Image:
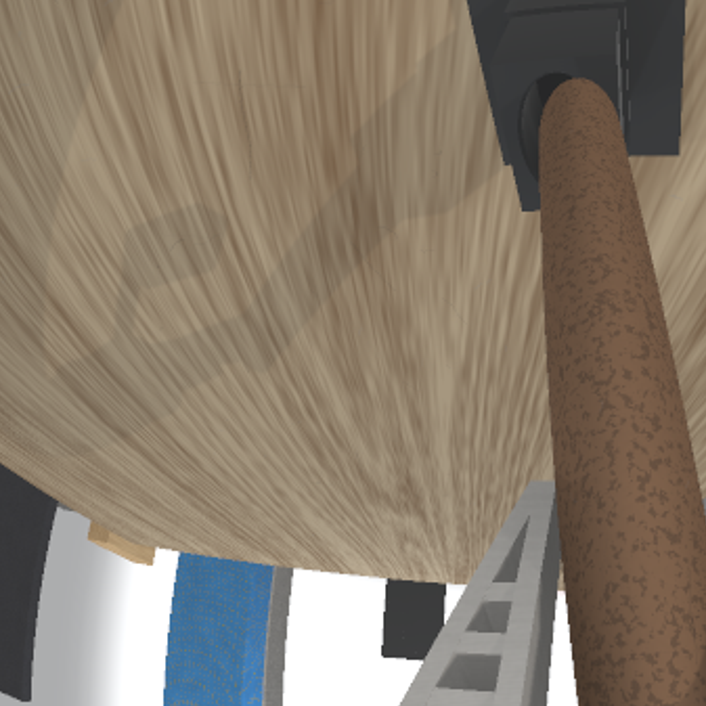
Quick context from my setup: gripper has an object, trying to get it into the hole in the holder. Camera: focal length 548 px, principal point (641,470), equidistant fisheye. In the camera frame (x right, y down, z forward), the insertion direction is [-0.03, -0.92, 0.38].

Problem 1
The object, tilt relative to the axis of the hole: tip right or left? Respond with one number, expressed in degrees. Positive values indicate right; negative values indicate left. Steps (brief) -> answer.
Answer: Tip at (581,148)
50 mm back along its center line: (599,288)
If it were straight, that would be at (569,298)
The difference has a component of 27.9 px right
At about 5.36 px/mm, that's 27.9 / 5.36 = 5.2 mm
Its rear end leans asin(5.2 / 50) = 6° that way, so its tip points left
Final answer: -6
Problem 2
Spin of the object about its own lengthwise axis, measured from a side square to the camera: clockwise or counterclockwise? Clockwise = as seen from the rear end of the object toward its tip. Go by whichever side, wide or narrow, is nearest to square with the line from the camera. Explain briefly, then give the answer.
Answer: Across its tip, its midline runs from (540,153) to (622,145)
Square to the camera, that would run from (540,154) to (622,144)
So it's rolled about 2° clockwise
Final answer: clockwise
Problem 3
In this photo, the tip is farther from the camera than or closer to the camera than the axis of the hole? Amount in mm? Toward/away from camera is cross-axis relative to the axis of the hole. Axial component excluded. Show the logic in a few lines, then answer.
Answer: Tip at (581,148), hole at (563,139)
Gap along the axis ≈ 11.7 mm
Pushed straight in, it lands at (583,125)
Its miss has a component of 16.2 px closer to the camera
Scale that way ≈ 3.03 px/mm
Offset = 16.2 / 3.03 = 5.3 mm
Final answer: closer, 5.3 mm
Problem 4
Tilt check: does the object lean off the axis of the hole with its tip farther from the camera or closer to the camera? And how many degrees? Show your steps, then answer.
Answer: If it were straight, the object would be seen about 34° from end-on
It's seen about 31° from end-on
Its rear end leans 34 - 31 = 3° closer to the camera, so its tip points farther from the camera
Final answer: farther, 3°
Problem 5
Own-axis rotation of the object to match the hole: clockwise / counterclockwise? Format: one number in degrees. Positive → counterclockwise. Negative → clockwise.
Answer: +1
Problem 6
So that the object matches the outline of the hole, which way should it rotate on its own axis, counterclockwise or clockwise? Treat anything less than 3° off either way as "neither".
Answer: neither
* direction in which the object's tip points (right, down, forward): [-0.14, -0.90, 0.41]
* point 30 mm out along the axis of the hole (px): (554,209)
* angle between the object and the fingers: 27°
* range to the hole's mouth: 15.5 cm
